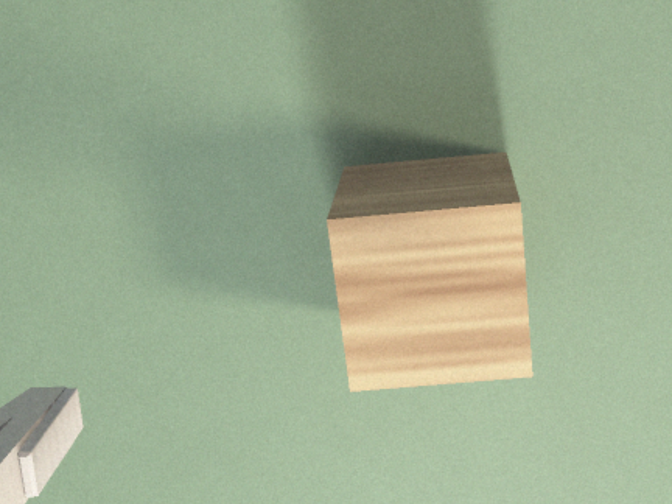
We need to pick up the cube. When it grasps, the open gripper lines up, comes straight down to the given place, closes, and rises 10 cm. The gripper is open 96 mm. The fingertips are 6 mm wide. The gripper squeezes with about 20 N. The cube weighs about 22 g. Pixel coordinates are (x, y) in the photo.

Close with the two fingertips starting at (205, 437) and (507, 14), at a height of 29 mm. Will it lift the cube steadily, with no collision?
No
